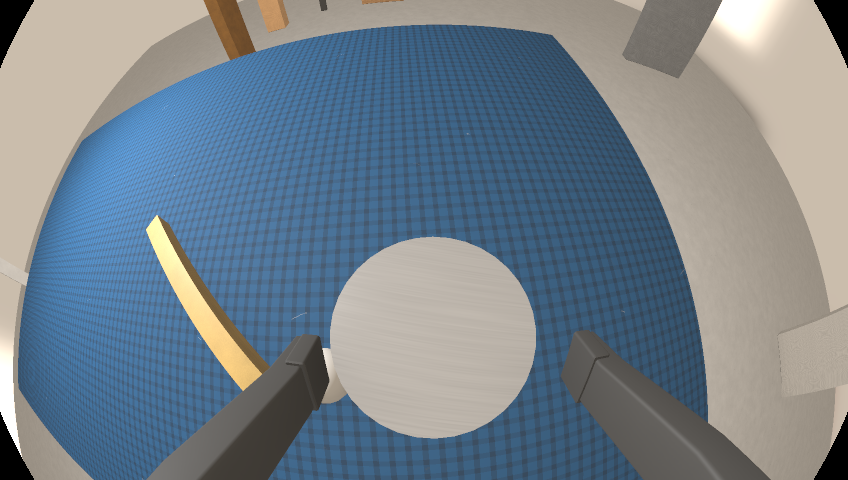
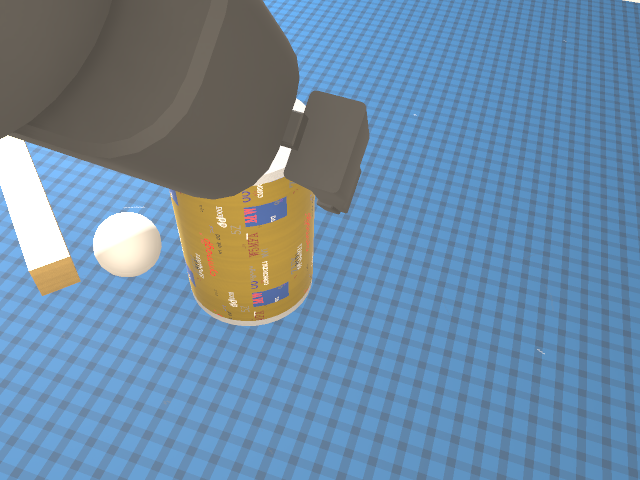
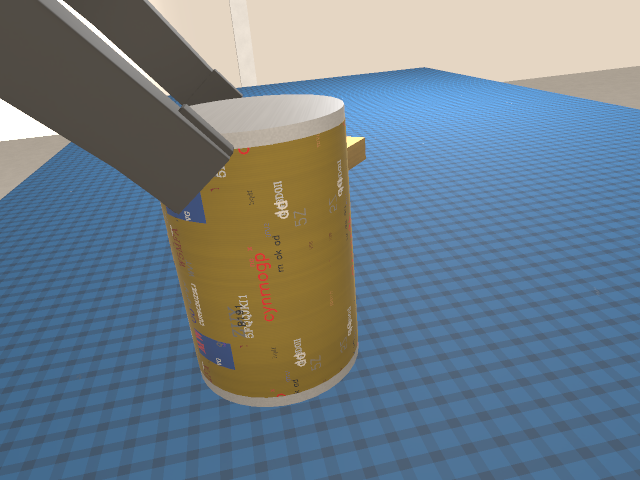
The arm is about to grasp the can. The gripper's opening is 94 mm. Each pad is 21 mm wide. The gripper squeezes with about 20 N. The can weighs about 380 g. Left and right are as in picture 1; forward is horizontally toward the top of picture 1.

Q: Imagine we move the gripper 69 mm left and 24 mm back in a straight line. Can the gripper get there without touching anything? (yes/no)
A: no
